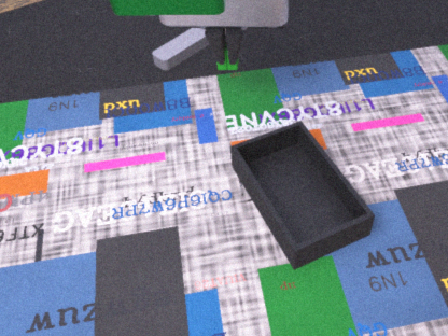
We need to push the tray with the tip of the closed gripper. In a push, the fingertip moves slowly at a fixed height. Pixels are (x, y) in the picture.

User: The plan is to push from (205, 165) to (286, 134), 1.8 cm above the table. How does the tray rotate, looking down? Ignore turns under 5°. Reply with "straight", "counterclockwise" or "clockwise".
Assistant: clockwise
